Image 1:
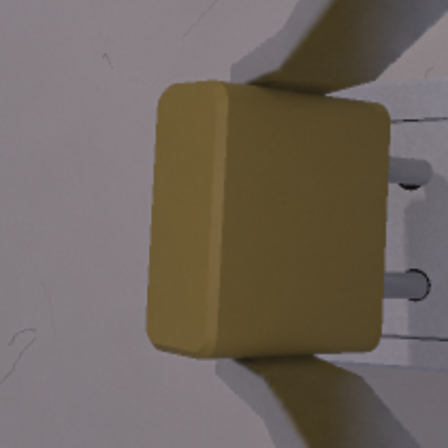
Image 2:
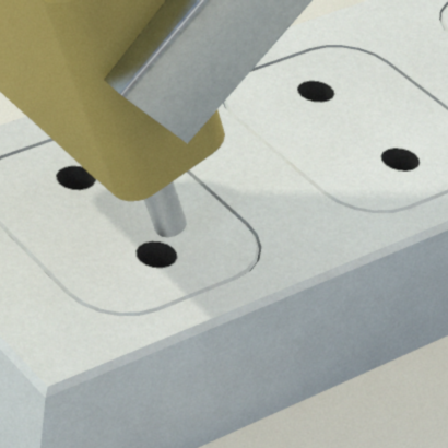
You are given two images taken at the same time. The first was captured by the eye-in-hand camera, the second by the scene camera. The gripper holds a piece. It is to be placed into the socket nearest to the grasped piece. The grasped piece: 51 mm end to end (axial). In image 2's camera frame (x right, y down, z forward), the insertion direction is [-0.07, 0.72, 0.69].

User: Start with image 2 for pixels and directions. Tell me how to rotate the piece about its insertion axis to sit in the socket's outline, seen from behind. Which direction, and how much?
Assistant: Counterclockwise, 2 degrees
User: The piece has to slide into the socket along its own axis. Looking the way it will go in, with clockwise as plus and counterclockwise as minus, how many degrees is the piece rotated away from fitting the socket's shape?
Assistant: +2°
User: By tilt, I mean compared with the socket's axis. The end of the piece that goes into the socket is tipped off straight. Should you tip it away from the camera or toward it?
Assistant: toward
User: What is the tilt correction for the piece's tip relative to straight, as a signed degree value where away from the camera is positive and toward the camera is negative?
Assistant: -10°
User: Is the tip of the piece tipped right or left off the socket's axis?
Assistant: Right
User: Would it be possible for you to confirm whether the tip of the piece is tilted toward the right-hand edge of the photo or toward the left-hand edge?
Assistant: It is tilted toward the right-hand edge.
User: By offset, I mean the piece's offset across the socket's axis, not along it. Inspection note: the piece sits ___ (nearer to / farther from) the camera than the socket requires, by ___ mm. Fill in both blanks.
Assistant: Farther from, 2.0 mm
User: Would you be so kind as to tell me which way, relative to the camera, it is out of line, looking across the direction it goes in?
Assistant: Away from the camera
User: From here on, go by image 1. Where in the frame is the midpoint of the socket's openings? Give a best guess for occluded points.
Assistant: [412, 229]
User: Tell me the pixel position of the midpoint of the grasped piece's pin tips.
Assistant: [422, 229]
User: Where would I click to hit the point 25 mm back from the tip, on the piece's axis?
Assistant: [313, 223]
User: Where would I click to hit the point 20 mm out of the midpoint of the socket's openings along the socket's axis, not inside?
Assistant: [366, 238]
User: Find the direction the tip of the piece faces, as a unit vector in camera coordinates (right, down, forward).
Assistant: [0.81, 0.07, 0.58]
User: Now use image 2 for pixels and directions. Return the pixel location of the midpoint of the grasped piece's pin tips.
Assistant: [132, 192]
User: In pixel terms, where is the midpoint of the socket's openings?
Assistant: [115, 215]
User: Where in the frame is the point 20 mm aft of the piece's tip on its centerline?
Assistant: [93, 86]
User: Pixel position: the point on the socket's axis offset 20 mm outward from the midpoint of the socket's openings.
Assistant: [130, 94]
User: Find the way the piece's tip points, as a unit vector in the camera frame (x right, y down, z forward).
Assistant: [0.29, 0.61, 0.74]
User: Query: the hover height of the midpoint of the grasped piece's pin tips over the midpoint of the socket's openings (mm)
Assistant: 2.7
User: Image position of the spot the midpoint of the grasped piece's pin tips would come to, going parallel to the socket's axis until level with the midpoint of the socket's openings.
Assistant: [130, 208]
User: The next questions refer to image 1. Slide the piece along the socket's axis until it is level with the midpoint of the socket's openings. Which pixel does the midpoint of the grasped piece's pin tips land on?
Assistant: [427, 227]
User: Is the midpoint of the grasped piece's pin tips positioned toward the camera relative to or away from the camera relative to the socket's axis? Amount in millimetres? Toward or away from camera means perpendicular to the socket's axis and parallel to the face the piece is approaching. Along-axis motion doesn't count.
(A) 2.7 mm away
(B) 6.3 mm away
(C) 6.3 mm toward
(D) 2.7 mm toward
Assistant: D
